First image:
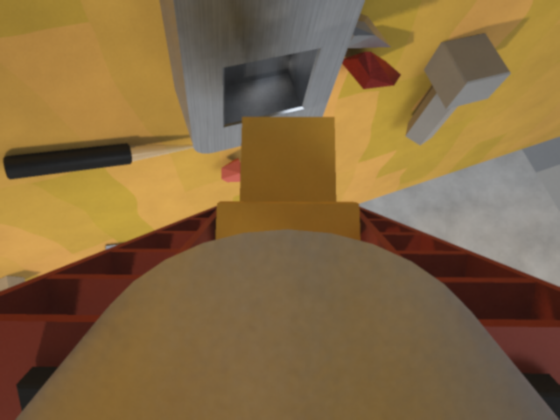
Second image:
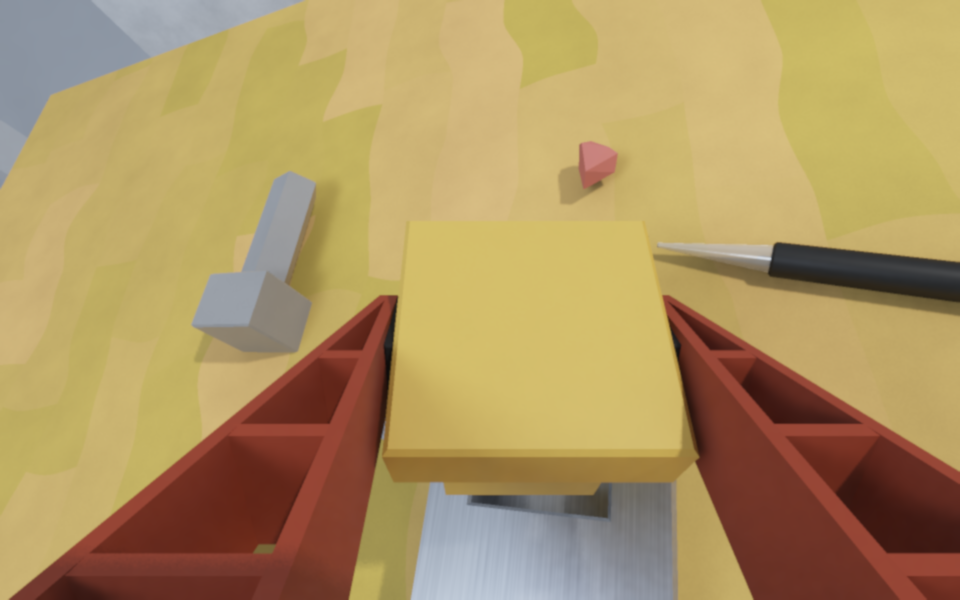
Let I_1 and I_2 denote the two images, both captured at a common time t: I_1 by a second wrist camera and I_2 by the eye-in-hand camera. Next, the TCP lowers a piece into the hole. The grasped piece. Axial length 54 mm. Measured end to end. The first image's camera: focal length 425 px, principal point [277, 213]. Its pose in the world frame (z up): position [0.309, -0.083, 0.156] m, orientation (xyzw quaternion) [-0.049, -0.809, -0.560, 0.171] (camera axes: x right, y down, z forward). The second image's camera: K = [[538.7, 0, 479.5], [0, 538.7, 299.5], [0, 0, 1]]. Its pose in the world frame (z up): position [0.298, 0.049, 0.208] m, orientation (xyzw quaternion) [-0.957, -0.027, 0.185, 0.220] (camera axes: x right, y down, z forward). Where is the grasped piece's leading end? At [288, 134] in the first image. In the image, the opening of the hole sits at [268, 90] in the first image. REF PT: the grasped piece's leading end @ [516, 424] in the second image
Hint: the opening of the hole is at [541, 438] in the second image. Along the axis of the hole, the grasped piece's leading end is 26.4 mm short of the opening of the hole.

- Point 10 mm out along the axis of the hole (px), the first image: [275, 107]
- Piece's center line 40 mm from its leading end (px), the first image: [287, 221]
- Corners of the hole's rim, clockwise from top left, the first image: [225, 68], [318, 49], [302, 108], [225, 126]
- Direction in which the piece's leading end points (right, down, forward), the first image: [0.01, -0.98, 0.21]
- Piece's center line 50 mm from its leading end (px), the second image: [530, 330]
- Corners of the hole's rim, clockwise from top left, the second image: [487, 372], [612, 375], [607, 518], [469, 502]
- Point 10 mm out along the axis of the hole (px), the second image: [533, 431]
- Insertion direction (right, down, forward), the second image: [0.34, 0.43, 0.83]
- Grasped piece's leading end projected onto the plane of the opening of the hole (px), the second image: [540, 444]
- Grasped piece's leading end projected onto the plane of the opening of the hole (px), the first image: [269, 88]
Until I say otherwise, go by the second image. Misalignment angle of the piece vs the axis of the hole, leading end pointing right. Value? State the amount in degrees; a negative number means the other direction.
-19.9
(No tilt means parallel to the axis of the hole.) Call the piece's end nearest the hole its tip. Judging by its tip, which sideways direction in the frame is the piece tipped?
Left
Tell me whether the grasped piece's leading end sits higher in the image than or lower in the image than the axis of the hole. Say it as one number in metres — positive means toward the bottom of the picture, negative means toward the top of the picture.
+0.0019
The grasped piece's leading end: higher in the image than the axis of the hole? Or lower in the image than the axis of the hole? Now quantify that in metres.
Lower, 0.0019 m
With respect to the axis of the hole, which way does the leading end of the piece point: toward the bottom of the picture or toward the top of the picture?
Down
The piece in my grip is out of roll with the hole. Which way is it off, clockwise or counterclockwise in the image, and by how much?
Counterclockwise, by 9.4°.
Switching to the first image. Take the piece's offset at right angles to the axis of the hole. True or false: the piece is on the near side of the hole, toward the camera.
True
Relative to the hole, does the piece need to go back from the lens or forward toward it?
Back from the lens, 1.8 mm.
